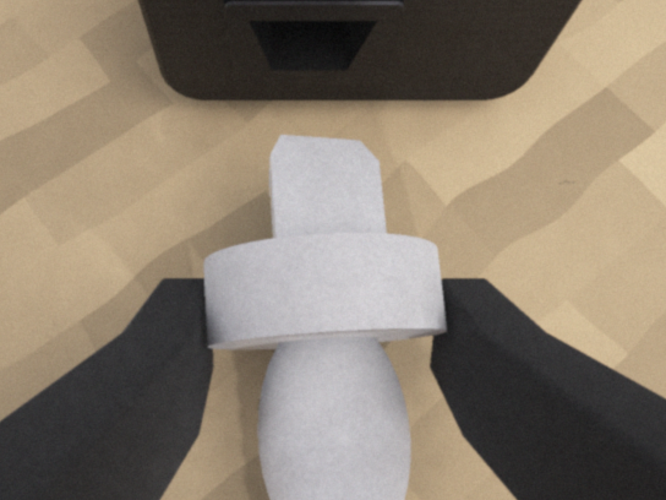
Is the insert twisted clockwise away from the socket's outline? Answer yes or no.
Yes
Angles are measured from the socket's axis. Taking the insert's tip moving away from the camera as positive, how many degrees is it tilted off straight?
-7°
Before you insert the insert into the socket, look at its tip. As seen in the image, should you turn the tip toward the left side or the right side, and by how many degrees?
The right side, 3 degrees
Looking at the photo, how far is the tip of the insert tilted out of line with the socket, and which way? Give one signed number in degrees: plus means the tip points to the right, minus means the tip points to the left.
-3°
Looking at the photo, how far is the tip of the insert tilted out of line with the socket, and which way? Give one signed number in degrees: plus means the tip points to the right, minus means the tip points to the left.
-3°
